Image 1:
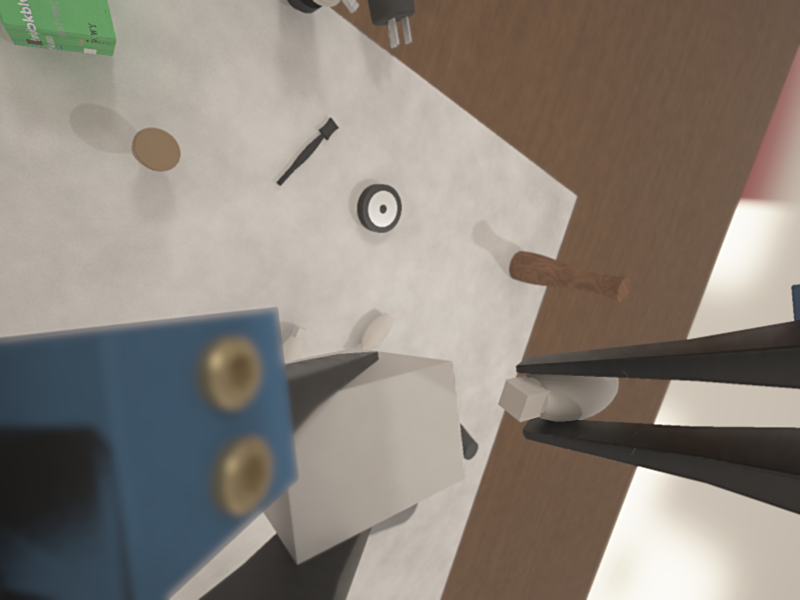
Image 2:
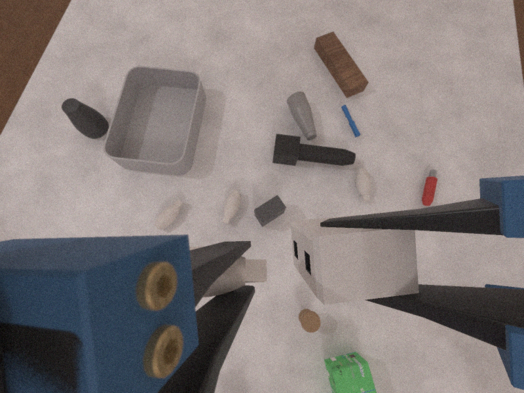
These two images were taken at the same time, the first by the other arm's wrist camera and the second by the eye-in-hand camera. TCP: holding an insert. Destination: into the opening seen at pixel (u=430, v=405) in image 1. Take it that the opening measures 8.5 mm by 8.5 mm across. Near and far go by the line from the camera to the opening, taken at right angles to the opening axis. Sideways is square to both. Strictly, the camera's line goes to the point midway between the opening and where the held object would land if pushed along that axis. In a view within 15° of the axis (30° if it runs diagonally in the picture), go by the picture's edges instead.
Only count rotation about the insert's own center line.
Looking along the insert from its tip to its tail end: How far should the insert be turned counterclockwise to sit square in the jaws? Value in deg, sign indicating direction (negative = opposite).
24
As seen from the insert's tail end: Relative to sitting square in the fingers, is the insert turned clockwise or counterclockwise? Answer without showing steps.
Counterclockwise
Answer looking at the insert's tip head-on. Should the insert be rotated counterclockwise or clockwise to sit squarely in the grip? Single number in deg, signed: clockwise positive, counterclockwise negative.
-24
